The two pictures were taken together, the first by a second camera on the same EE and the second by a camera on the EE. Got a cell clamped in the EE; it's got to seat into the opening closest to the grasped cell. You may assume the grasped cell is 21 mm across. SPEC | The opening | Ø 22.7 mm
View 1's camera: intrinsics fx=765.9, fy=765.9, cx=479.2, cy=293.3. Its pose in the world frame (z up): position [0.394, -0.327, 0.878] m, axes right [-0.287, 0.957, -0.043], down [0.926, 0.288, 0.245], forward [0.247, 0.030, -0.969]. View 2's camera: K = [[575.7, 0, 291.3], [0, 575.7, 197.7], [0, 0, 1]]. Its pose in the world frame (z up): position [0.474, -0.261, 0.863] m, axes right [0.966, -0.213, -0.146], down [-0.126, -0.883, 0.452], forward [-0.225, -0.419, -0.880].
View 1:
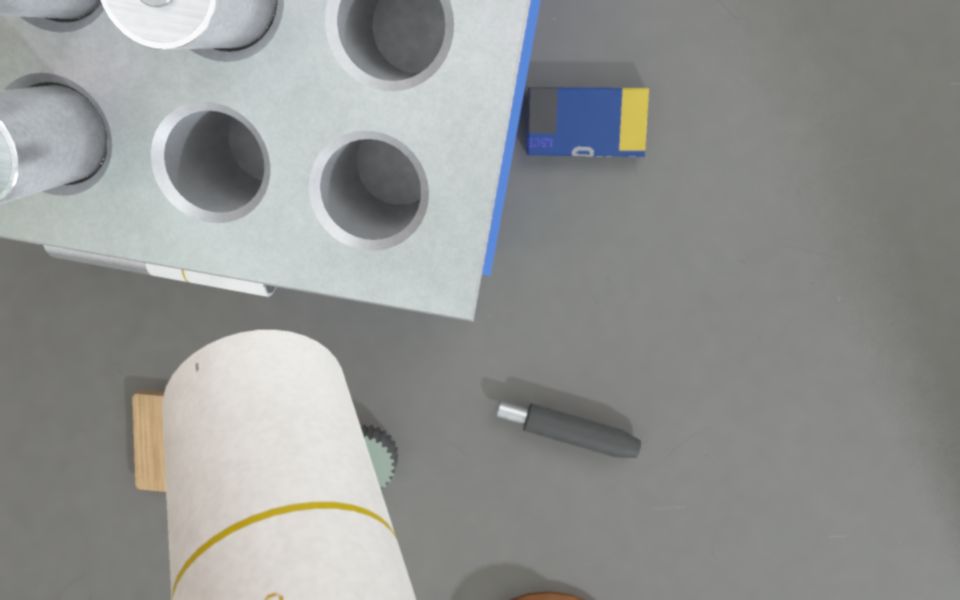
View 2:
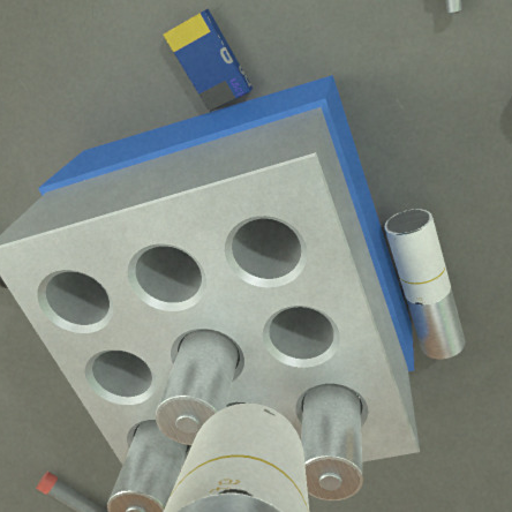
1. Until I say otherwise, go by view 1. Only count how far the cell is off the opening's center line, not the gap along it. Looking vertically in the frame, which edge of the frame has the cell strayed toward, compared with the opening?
The bottom edge

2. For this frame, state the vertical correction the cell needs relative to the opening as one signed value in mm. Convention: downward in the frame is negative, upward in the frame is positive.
+8.8 mm

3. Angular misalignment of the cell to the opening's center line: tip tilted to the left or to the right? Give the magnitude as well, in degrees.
Left, 23°

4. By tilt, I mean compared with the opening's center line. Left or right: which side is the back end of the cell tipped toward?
Right

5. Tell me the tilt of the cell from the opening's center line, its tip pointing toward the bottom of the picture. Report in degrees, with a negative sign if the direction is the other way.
-18
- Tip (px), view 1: (256, 397)
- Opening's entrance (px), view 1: (368, 192)
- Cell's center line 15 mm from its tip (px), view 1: (274, 493)
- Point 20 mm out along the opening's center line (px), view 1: (348, 211)
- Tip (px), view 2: (247, 460)
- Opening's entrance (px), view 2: (265, 252)
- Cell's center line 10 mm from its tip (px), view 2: (243, 484)
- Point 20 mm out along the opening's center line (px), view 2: (257, 288)
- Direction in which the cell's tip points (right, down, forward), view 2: [-0.02, 0.06, 1.00]
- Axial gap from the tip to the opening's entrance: 83.6 mm
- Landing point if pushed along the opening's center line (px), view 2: (286, 236)
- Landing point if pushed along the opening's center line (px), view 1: (381, 231)
